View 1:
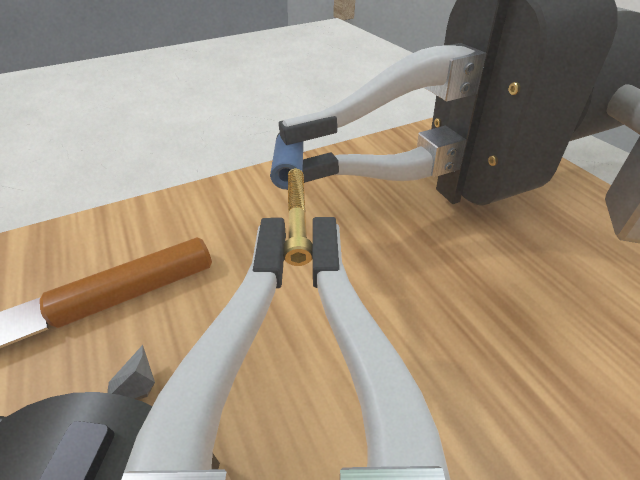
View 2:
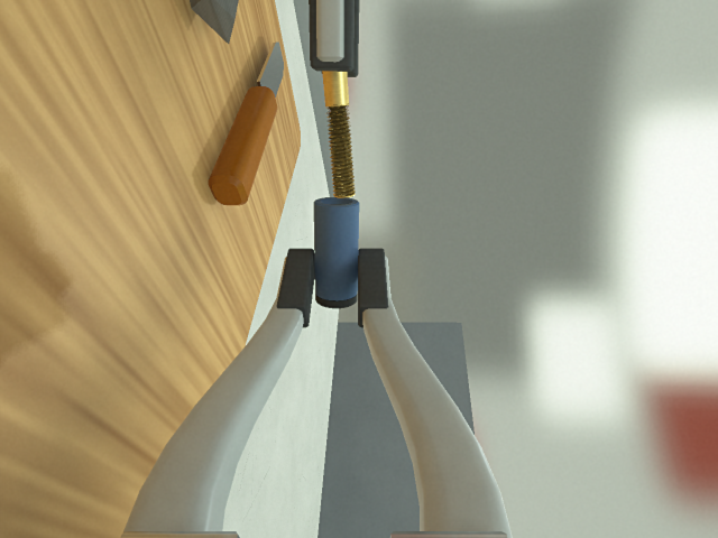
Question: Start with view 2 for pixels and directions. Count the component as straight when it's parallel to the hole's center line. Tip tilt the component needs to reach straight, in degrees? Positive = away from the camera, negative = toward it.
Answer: -3°
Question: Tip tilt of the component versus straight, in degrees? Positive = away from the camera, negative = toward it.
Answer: +3°
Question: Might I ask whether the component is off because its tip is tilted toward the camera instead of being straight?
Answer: No
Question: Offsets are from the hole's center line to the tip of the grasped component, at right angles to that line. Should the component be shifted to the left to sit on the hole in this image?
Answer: Yes
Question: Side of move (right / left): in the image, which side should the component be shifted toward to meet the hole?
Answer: Left
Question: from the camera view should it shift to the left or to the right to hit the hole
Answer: to the left
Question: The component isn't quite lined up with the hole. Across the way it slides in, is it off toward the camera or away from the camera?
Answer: toward
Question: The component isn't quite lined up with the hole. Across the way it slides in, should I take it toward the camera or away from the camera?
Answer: away
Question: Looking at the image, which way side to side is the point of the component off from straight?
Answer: Right
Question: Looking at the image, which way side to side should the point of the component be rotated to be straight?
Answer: Left
